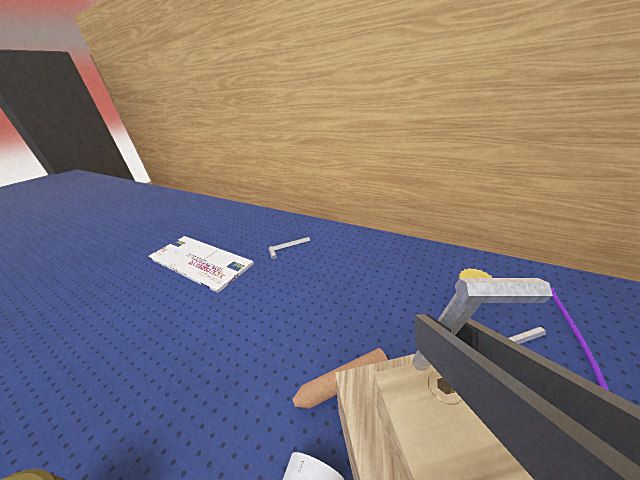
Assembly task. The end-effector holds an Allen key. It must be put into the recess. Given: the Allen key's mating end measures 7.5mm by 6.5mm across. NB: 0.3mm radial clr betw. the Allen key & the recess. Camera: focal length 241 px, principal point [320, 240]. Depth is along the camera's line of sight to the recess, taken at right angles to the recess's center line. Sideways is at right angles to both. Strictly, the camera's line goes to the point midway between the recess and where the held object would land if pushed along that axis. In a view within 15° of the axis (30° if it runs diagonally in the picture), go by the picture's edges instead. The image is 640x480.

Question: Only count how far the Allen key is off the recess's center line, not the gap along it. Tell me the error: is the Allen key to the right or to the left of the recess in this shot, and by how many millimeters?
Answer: To the left, 12.7 millimeters

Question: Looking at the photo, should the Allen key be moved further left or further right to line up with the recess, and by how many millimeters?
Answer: Further right, 12.7 mm

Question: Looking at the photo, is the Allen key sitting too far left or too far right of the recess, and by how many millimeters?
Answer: Too far left, 12.7 mm

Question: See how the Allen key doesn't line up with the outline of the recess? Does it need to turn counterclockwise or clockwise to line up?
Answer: counterclockwise

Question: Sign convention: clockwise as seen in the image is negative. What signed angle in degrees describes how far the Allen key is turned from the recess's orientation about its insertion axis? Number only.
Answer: -11

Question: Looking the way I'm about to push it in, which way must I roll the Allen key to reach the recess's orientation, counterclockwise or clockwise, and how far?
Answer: Counterclockwise, 11°.

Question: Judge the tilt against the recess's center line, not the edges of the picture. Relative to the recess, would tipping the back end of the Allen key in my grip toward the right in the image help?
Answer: No

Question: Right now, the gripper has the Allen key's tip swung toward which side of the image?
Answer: Left

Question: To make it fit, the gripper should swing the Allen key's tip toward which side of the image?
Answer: Right

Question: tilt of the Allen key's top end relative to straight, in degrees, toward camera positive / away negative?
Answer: +5°

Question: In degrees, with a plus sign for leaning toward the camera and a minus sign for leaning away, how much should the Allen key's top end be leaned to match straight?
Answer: -5°

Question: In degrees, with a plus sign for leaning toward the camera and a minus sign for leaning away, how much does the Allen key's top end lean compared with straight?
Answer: +5°
